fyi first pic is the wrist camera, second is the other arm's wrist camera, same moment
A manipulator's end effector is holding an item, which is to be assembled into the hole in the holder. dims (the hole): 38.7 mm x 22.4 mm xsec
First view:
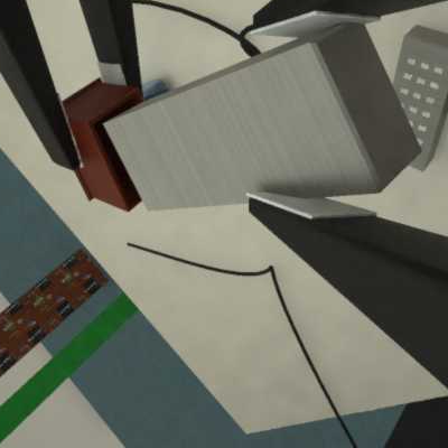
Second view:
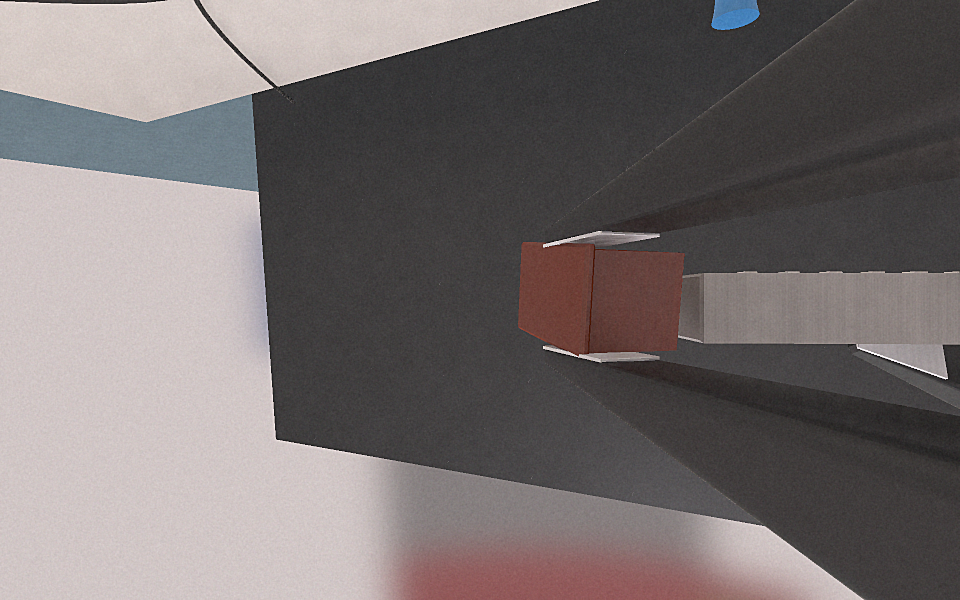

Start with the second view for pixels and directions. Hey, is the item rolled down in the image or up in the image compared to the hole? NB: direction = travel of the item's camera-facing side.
Up
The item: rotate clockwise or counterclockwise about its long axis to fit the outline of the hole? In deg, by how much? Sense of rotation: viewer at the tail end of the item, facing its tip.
Counterclockwise, 7°
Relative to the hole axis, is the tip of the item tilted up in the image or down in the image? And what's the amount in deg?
0°
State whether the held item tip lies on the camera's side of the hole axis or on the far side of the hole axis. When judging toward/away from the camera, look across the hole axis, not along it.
Camera's side
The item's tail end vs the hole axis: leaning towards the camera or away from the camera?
Towards
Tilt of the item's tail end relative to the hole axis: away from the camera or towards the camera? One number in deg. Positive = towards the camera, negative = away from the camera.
19
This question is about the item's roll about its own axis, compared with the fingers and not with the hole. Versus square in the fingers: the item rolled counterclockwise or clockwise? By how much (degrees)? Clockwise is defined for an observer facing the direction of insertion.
Counterclockwise, 26°
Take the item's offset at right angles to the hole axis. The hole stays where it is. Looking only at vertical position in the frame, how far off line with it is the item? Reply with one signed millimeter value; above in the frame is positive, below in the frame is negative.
-4.2 mm
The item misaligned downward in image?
Yes
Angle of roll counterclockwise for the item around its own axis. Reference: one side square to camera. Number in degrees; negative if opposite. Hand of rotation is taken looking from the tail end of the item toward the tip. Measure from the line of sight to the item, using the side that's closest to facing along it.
1
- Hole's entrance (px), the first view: [133, 150]
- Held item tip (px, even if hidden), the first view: [144, 155]
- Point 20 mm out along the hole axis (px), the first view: [165, 159]
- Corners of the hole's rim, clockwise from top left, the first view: [92, 124], [136, 94], [169, 173], [130, 205]
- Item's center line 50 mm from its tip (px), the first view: [226, 135]
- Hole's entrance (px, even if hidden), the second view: [635, 293]
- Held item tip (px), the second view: [677, 306]
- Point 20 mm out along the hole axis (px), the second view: [689, 293]
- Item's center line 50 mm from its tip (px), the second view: [840, 307]
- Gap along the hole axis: 13.5 mm
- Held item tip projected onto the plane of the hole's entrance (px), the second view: [640, 307]
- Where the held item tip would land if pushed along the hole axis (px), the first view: [123, 149]
